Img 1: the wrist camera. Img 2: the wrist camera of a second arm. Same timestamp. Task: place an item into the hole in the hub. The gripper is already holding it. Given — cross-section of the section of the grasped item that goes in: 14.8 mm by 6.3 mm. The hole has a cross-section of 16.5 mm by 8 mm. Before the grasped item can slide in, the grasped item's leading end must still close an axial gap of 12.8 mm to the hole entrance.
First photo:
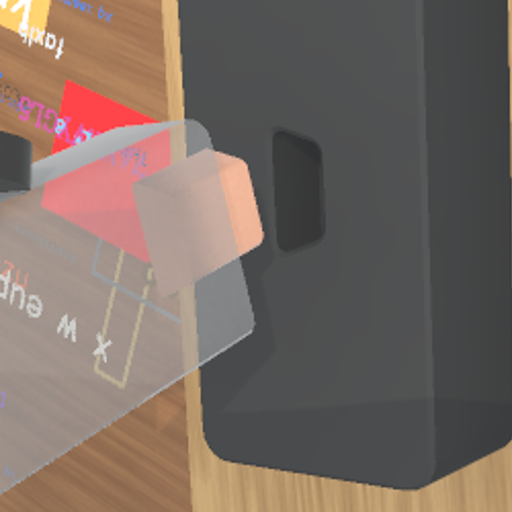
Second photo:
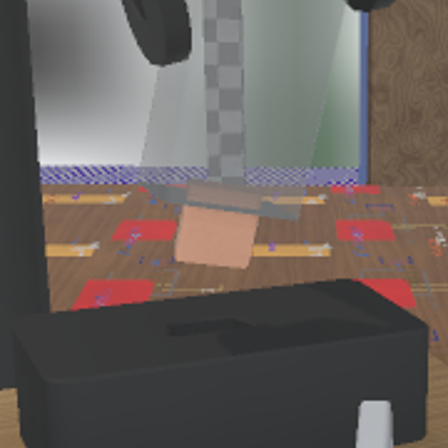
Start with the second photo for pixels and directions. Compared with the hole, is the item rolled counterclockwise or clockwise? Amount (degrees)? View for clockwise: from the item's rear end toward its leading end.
3 degrees counterclockwise
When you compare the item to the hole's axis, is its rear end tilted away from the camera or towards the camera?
away
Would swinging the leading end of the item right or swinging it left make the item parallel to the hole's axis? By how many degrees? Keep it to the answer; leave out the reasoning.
13 degrees right
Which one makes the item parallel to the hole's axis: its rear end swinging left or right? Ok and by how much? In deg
13 degrees left
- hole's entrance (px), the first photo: [295, 192]
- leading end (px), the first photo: [237, 201]
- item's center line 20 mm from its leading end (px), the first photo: [134, 255]
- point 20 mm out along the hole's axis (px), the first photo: [202, 207]
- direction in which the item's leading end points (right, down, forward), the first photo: [0.65, -0.38, 0.66]
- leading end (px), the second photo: [206, 260]
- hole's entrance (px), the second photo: [208, 324]
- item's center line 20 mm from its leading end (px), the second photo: [227, 157]
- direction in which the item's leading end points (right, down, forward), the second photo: [-0.24, 0.94, 0.22]
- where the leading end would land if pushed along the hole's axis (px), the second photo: [208, 324]
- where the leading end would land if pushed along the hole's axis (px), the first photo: [295, 192]
